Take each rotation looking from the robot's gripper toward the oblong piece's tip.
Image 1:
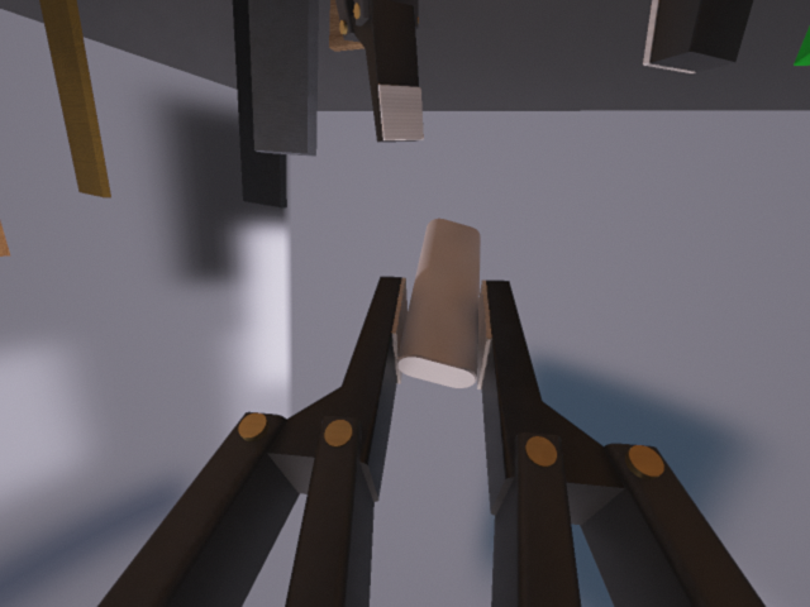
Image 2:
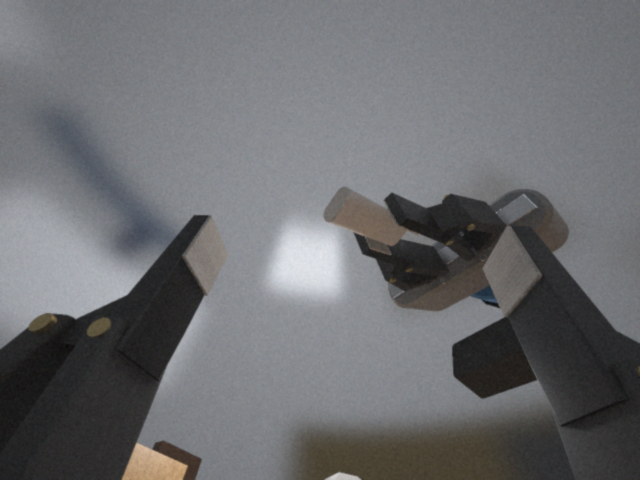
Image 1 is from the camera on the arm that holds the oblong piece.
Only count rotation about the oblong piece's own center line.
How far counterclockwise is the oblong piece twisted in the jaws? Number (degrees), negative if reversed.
-15.1
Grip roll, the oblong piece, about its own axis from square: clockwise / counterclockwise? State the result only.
clockwise
